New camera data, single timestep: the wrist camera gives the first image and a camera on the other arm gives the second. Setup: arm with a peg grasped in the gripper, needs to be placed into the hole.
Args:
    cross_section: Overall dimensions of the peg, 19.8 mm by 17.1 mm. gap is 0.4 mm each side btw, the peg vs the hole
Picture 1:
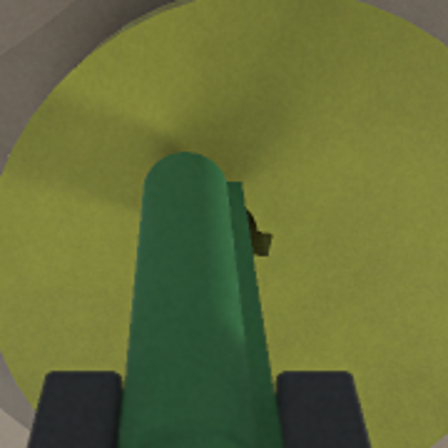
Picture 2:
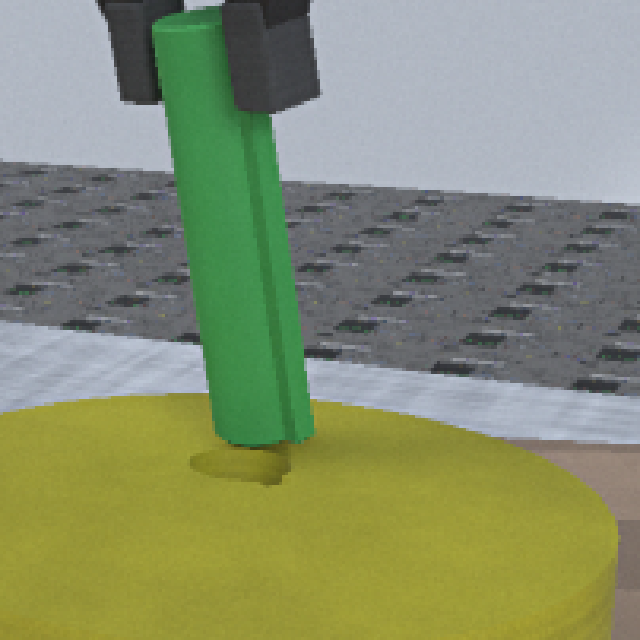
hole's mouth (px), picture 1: [216, 238]
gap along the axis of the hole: 0.0029 m
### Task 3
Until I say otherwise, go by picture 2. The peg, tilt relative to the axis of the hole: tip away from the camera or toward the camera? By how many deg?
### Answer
away, 7°
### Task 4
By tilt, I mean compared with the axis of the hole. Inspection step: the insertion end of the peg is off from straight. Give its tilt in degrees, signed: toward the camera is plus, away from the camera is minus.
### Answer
-7°
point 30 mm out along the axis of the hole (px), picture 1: [228, 293]
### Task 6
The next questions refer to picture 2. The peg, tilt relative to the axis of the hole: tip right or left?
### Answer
right
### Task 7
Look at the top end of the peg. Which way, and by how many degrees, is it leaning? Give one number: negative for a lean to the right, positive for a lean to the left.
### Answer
+9°
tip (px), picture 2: [262, 427]
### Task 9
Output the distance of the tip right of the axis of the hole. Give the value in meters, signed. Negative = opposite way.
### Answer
+0.0036
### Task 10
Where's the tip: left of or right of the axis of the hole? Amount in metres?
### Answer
right, 0.0036 m
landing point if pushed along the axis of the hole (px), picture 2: [261, 443]
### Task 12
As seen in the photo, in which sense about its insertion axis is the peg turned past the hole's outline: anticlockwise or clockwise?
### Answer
anticlockwise
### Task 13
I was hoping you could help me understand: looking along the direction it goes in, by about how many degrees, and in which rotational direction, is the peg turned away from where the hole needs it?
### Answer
9° counterclockwise
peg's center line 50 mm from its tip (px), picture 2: [223, 163]
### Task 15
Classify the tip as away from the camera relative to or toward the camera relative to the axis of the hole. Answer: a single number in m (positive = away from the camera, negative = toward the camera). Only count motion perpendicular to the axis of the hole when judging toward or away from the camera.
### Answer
+0.0124
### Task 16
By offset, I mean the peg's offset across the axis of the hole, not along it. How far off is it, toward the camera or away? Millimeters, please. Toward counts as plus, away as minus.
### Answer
-12.4 mm
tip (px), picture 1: [185, 190]
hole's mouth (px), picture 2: [240, 464]
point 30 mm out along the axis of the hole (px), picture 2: [244, 296]
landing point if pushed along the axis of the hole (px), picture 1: [185, 186]
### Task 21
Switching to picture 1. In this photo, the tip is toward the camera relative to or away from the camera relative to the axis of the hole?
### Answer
toward
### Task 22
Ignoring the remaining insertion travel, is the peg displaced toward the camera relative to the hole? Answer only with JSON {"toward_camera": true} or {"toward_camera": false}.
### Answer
{"toward_camera": true}
